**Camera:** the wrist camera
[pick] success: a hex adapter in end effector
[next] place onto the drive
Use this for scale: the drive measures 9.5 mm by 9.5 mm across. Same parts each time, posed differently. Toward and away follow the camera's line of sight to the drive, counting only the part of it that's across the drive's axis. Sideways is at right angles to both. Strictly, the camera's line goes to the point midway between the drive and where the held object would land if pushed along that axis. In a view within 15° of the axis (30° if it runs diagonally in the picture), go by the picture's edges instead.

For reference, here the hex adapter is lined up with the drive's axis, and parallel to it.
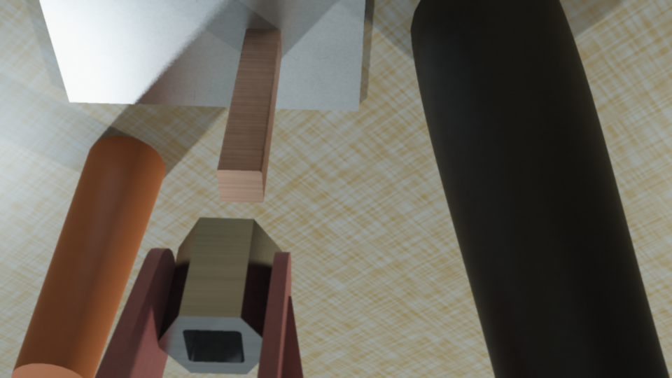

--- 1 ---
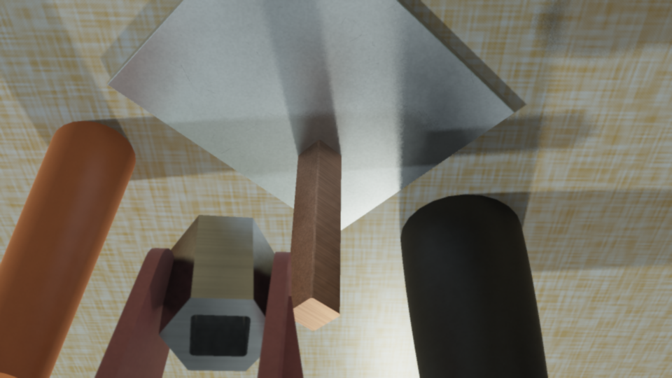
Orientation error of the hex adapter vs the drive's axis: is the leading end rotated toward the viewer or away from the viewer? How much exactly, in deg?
Away, 9.8 deg
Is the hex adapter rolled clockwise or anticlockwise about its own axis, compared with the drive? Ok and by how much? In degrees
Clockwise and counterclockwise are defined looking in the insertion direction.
Anticlockwise, 35.6 deg
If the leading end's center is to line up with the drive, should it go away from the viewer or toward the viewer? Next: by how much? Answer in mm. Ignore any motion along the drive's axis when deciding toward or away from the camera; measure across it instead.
Away, 28 mm
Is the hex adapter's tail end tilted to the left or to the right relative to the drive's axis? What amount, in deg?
Right, 5.5 deg
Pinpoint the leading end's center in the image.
(223,250)
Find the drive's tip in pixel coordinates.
(312,314)
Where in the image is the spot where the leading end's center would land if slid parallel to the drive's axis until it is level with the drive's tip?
(228,224)
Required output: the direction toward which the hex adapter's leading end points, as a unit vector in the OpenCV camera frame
[-0.10, -0.57, 0.82]
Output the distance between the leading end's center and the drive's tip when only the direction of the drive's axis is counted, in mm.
7 mm

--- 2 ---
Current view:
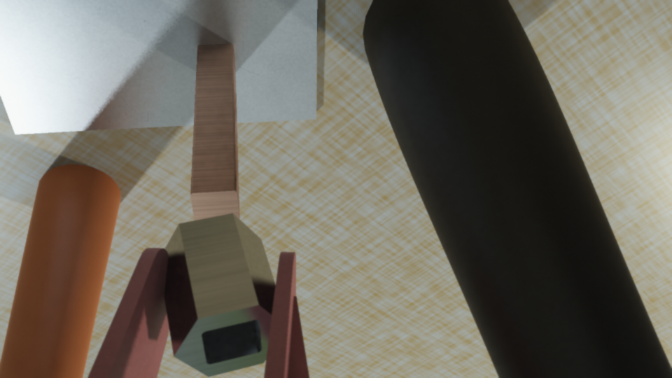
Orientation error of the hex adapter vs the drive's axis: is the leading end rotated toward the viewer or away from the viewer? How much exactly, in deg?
Away, 1.5 deg
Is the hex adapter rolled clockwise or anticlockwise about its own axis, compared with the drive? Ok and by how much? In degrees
0.0 deg
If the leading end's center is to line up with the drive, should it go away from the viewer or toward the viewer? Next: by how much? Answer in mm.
Away, 1 mm
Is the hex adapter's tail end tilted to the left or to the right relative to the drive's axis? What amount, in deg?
Right, 10.3 deg
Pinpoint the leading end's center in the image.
(210,248)
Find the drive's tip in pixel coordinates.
(215,208)
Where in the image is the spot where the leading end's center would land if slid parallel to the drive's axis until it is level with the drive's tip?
(211,204)
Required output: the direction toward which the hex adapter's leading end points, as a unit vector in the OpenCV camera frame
[-0.30, -0.66, 0.69]
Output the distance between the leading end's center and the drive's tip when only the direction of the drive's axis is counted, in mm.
12 mm

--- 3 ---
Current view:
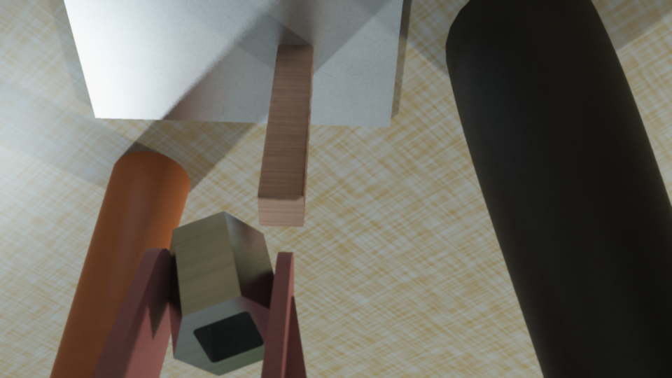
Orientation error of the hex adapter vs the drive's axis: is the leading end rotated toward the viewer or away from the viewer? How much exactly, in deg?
Away, 8.6 deg
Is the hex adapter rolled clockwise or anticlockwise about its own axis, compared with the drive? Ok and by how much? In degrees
Anticlockwise, 14.8 deg
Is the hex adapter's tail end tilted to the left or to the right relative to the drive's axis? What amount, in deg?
Right, 13.9 deg
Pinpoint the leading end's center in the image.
(214,250)
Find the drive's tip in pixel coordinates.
(281,211)
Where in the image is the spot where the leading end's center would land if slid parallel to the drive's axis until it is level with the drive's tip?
(222,208)
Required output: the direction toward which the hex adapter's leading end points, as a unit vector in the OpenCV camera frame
[-0.25, -0.60, 0.76]
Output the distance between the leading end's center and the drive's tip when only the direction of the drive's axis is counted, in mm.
11 mm

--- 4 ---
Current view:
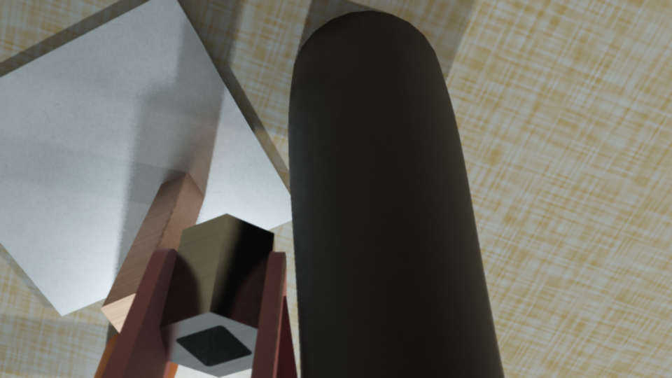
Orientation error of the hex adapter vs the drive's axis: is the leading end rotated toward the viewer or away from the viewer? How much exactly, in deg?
Toward, 15.2 deg
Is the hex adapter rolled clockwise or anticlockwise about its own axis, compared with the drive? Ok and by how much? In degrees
Anticlockwise, 2.1 deg
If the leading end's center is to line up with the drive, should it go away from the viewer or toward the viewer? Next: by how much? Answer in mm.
Away, 26 mm
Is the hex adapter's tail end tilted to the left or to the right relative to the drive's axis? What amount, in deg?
Right, 4.9 deg
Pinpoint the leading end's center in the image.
(230,247)
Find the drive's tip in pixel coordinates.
(131,316)
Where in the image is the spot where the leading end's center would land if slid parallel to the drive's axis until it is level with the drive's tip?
(232,239)
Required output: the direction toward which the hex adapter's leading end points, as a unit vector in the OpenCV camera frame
[0.01, -0.69, 0.72]
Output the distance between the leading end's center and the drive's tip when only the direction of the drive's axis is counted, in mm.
3 mm

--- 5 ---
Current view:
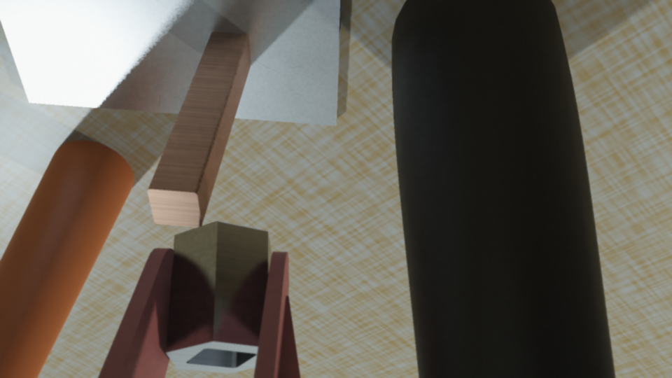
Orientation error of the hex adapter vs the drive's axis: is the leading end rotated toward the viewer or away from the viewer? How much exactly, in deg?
Toward, 13.4 deg
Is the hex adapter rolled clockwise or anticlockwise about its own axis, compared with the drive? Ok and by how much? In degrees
Clockwise, 29.2 deg
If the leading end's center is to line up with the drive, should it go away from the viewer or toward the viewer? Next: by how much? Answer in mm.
Toward, 2 mm
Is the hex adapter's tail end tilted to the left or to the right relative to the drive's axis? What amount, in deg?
Right, 12.4 deg
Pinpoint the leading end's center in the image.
(224,243)
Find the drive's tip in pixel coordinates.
(175,208)
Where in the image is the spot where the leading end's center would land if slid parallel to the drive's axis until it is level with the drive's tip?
(227,232)
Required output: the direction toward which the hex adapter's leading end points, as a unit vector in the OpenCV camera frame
[-0.05, -0.87, 0.49]
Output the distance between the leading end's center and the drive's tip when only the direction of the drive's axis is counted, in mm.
3 mm

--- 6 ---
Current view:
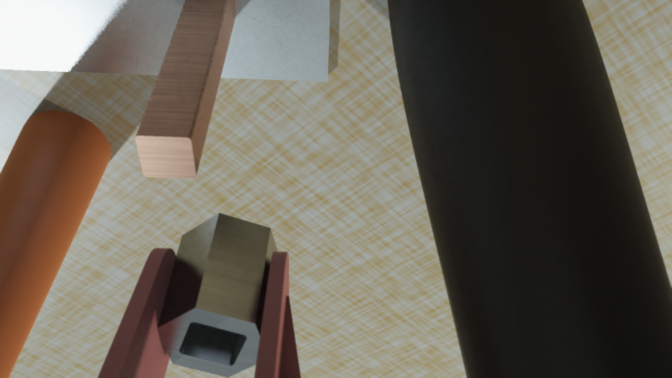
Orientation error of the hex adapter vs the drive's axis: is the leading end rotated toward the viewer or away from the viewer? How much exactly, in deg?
Away, 1.2 deg
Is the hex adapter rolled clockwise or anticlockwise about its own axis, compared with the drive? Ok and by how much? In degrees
Clockwise, 19.0 deg
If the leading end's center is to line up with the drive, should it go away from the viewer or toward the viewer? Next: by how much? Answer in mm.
Toward, 19 mm
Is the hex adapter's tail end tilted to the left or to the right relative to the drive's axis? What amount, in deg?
Left, 1.9 deg
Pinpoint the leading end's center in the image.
(233,248)
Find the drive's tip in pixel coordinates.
(166,157)
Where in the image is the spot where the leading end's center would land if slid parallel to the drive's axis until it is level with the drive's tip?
(233,246)
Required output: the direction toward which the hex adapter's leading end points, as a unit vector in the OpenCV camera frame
[0.04, -0.67, 0.74]
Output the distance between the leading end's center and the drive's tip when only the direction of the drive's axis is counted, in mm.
1 mm

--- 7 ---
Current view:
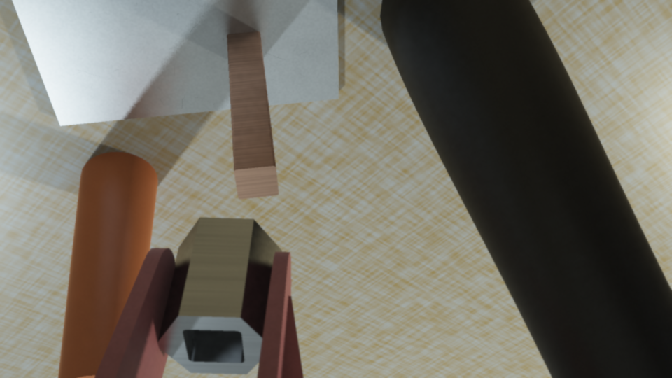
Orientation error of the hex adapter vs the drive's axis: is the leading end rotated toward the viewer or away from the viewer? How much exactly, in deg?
Away, 0.6 deg
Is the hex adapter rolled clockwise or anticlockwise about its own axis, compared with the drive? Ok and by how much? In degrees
Clockwise, 2.5 deg
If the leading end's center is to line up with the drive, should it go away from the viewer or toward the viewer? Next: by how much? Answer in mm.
Away, 7 mm
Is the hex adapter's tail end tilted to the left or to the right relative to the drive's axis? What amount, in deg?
Left, 8.9 deg
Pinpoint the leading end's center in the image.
(230,247)
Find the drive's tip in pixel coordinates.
(256,182)
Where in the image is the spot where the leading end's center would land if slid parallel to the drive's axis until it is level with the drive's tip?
(226,162)
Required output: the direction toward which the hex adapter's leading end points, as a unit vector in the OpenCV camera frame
[0.01, -0.69, 0.72]
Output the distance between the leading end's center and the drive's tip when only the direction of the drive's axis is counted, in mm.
25 mm
